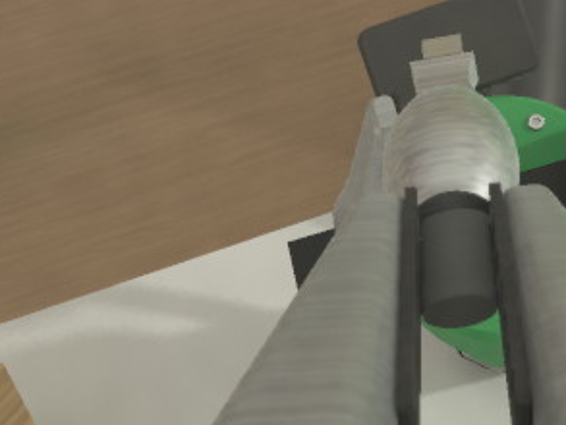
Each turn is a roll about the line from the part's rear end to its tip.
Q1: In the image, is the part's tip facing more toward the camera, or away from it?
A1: Away
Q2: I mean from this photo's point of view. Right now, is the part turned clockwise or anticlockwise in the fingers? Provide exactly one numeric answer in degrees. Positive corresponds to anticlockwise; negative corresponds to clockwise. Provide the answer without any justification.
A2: 7
